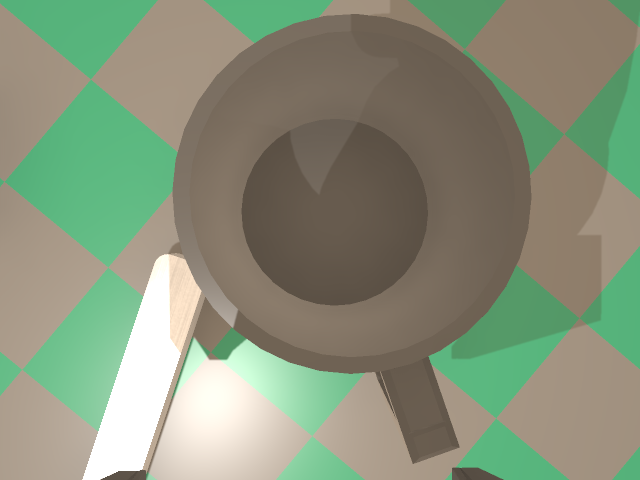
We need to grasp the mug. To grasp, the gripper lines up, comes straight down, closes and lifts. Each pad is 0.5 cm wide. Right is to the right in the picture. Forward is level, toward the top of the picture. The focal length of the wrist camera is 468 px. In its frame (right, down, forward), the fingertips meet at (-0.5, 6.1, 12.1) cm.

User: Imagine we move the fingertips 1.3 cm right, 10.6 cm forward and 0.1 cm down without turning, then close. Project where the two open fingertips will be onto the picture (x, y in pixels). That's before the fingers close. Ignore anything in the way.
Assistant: (197, 68) and (500, 70)

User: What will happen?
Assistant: It slips out as the fingers close.
